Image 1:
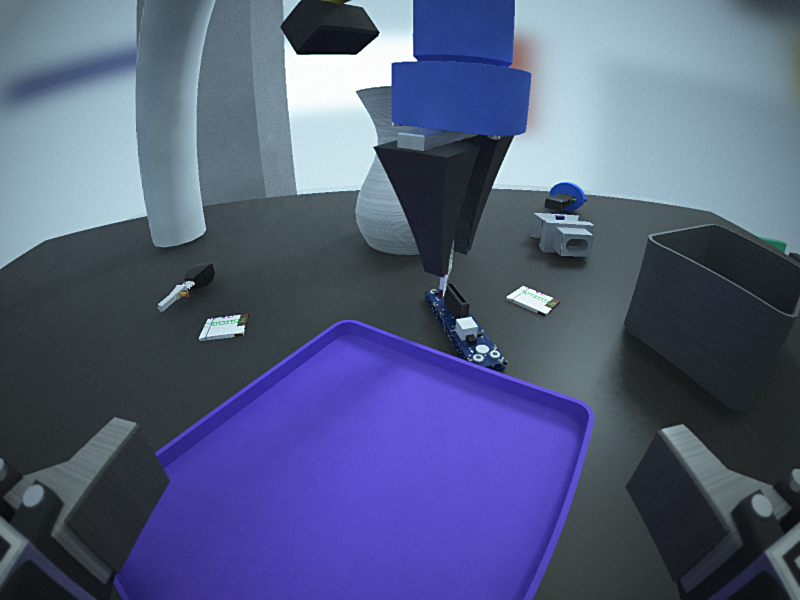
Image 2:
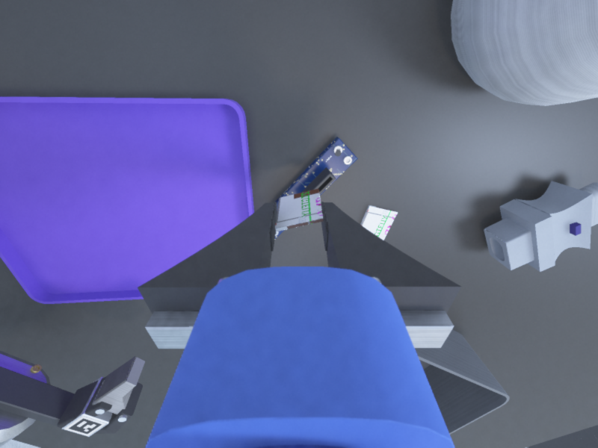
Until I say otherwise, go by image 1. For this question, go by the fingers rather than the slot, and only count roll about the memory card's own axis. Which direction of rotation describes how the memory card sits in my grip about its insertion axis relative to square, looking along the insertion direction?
Counterclockwise
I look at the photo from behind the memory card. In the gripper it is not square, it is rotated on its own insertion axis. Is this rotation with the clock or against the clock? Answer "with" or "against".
against
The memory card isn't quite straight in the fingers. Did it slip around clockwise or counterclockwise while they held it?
It slipped around counterclockwise, 15 degrees.
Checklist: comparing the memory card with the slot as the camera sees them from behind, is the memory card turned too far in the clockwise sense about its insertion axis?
Yes
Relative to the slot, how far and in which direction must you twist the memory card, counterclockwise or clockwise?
Twist it 31° counterclockwise.
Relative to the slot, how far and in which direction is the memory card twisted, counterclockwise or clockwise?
It's twisted 31° clockwise.
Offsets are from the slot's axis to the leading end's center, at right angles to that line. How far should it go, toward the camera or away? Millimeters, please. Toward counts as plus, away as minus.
-10.7 mm
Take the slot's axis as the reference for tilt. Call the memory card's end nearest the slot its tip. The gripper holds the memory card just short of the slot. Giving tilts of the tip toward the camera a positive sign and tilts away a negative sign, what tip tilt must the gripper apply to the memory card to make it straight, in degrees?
+6°
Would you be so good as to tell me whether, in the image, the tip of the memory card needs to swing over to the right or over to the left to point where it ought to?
It needs to swing 3° over to the right.
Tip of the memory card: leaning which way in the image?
Left
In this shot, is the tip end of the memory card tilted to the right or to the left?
It's tilted to the left.
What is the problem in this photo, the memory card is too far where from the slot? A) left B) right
A
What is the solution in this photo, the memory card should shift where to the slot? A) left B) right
B
